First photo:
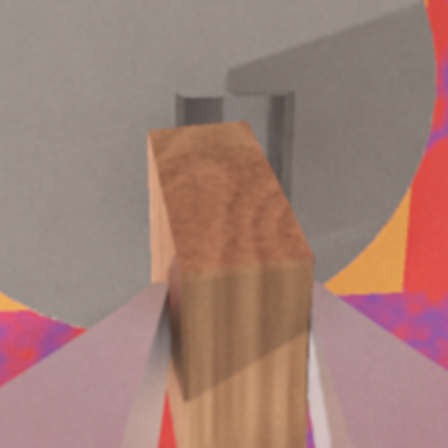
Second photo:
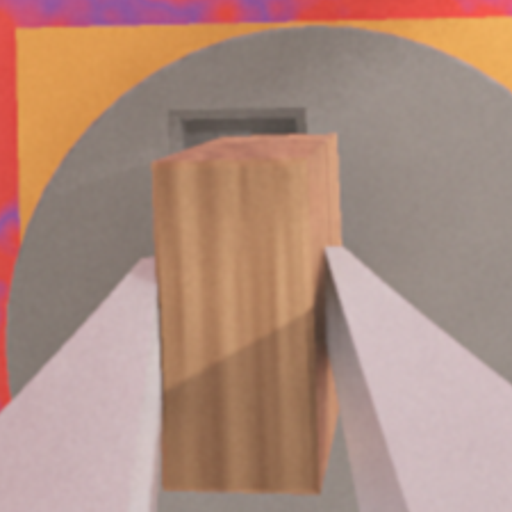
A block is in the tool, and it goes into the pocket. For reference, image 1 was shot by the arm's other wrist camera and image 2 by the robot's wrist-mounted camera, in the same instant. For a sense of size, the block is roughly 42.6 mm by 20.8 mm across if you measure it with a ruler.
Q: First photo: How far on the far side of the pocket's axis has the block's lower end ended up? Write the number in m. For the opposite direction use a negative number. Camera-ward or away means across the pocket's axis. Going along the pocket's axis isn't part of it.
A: -0.0025

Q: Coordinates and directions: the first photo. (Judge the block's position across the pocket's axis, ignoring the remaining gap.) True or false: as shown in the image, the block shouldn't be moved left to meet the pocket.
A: True

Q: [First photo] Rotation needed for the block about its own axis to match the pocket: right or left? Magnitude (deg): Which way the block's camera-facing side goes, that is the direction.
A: Right, 1°

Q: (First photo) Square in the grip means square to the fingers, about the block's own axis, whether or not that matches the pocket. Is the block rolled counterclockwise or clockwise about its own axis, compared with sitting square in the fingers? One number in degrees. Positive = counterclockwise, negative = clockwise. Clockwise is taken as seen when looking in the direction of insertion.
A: 0

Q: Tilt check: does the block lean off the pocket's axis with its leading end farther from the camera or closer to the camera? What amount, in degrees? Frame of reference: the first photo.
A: Closer, 2°

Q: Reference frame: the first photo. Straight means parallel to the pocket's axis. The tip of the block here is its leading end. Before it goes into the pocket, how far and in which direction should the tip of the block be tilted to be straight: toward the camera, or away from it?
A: 2° away from the camera

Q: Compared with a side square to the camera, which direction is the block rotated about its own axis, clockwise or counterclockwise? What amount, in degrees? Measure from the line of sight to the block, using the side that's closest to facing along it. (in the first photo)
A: Clockwise, 14°

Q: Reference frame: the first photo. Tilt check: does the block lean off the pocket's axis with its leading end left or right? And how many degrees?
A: Left, 6°

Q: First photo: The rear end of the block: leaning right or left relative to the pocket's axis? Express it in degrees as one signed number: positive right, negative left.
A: 6
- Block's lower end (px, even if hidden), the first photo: [198, 213]
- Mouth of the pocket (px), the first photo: [234, 189]
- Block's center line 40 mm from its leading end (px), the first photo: [238, 347]
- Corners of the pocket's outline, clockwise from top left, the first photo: [184, 101], [286, 99], [279, 271], [184, 275]
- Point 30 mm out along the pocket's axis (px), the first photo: [248, 270]
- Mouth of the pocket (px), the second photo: [239, 235]
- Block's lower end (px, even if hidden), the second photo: [284, 254]
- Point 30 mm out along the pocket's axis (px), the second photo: [226, 272]
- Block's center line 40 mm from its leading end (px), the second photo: [244, 311]
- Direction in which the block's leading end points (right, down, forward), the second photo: [0.14, 0.03, 0.99]
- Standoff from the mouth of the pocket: 0.0114 m
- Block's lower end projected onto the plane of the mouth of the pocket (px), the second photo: [285, 241]
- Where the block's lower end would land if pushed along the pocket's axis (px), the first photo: [195, 185]
